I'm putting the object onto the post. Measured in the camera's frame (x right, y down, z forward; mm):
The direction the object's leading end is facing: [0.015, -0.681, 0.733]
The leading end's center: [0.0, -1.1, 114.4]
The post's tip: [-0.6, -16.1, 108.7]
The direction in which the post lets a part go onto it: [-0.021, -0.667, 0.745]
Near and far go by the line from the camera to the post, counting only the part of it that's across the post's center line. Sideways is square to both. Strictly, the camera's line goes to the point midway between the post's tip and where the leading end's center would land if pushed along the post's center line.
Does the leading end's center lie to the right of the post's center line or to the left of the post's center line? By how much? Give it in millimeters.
0 mm
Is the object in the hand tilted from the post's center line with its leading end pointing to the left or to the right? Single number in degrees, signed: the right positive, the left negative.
2
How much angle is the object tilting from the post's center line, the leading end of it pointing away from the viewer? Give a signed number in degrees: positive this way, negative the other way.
-1
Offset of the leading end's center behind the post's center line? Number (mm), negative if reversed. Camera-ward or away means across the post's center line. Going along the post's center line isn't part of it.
15
